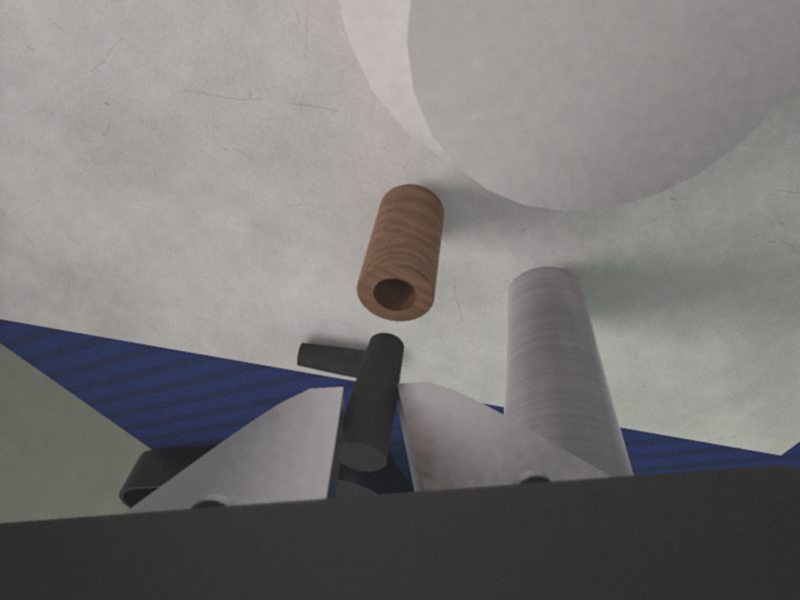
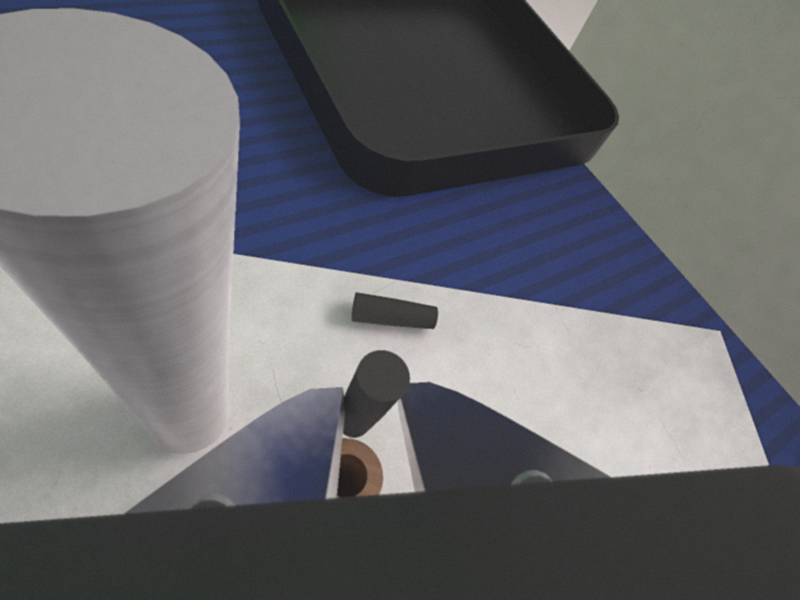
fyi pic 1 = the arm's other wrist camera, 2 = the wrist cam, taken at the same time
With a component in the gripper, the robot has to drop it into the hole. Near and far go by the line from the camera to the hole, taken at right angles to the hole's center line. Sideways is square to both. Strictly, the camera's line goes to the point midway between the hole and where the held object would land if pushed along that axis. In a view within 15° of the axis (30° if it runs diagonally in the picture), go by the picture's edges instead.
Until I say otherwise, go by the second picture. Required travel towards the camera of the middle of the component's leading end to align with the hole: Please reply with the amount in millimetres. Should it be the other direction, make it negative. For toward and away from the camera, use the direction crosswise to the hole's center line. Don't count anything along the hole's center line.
12.7

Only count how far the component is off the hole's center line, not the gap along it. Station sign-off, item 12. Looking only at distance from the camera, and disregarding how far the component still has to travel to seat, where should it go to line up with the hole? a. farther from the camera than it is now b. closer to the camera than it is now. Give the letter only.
b

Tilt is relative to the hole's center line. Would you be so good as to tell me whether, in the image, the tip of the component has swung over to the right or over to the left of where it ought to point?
It has swung 2° over to the left.
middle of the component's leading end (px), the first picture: (386, 344)
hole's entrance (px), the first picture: (395, 295)
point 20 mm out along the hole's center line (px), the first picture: (383, 350)
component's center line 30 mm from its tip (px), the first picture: (365, 435)
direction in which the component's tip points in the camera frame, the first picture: [0.16, -0.68, 0.72]
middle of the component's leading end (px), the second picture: (353, 420)
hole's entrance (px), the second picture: (346, 475)
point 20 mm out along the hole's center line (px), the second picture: (358, 457)
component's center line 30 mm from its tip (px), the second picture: (378, 383)
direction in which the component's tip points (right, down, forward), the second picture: [-0.27, 0.48, 0.83]
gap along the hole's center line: 6.1 mm
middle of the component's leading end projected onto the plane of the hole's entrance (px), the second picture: (350, 426)
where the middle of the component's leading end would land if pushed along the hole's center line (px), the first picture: (389, 329)
